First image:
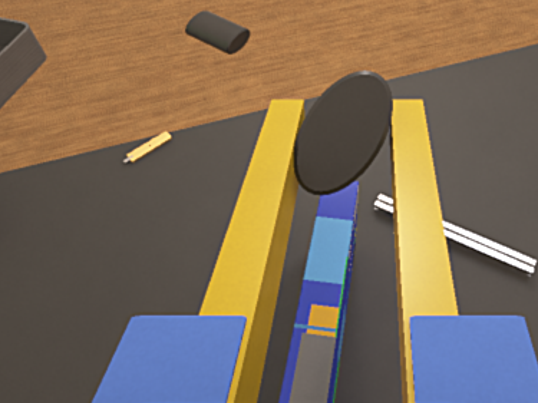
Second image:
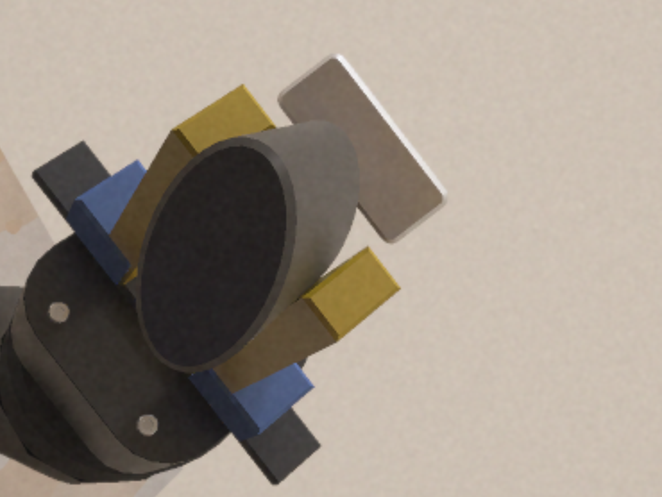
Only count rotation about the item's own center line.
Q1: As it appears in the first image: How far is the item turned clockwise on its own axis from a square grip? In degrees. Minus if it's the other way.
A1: 31
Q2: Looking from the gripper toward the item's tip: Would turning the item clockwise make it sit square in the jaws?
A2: No
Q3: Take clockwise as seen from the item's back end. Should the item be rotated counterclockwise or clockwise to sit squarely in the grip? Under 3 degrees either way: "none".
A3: Counterclockwise
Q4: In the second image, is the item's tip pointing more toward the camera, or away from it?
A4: Toward
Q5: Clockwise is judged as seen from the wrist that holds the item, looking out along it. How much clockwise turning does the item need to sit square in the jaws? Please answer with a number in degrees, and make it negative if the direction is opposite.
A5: -31
